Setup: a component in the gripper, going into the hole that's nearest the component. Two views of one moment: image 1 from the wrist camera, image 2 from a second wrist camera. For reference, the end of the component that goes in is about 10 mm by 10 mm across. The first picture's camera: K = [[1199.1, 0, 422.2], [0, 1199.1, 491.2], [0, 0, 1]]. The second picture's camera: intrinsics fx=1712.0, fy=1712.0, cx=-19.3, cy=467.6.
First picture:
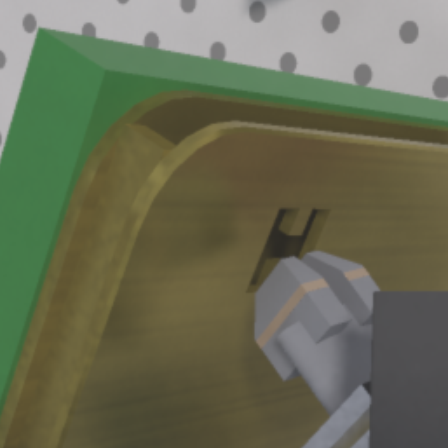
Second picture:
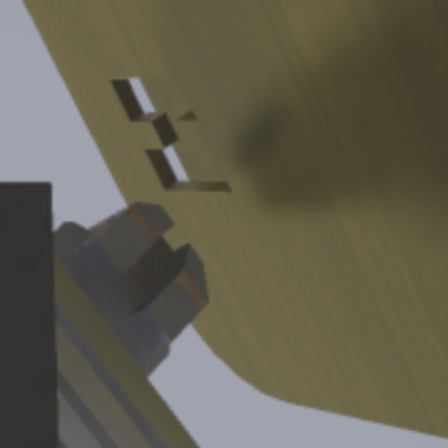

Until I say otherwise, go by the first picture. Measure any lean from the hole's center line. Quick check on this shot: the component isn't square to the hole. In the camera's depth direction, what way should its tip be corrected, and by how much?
Away from the camera, 7°

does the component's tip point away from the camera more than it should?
no

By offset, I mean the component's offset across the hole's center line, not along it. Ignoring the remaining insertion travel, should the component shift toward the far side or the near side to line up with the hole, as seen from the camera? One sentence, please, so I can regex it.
It should shift toward the far side.

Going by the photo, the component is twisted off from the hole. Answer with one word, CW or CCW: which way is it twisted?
CCW

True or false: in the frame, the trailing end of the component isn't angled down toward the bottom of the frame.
False

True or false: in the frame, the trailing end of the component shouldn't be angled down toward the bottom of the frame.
True

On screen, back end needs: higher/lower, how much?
Higher, 20°
